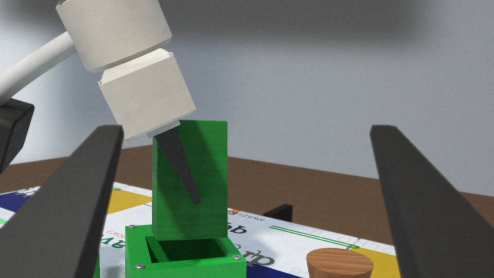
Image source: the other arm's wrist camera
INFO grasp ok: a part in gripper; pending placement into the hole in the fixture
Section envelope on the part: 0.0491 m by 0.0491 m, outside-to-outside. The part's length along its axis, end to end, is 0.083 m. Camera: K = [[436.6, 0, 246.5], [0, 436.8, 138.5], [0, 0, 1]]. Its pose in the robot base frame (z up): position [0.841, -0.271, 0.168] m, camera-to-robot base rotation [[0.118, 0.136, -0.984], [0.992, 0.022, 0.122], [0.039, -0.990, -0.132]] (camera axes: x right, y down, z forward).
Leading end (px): (187, 234)
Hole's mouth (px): (183, 246)
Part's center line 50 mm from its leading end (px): (187, 167)
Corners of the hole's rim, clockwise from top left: (144, 236), (209, 231), (226, 256), (151, 263)
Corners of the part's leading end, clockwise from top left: (152, 232), (212, 229), (226, 237), (157, 241)
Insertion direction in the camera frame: [-0.04, 0.99, 0.13]
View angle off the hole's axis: 69°
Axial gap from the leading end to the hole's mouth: 9.4 mm
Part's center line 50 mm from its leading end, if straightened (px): (189, 168)
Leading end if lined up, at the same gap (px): (183, 233)
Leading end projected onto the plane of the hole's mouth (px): (187, 246)

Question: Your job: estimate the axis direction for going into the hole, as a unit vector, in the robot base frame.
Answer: [0.00, 0.00, -1.00]

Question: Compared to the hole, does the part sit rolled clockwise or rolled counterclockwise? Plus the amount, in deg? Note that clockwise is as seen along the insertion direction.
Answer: Clockwise, 2°

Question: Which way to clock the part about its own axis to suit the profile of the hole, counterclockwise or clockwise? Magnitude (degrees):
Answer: Counterclockwise, 2°

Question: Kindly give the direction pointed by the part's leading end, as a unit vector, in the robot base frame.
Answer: [0.21, 0.02, -0.98]

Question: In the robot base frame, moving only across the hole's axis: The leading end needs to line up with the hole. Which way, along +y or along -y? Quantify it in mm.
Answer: -y, 2.9 mm

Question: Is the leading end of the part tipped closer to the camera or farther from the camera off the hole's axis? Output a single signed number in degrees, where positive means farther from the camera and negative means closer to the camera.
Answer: -12

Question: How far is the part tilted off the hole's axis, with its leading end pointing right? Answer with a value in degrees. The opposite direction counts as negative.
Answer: 1

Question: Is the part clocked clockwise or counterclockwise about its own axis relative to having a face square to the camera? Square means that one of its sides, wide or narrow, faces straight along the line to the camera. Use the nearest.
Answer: Counterclockwise
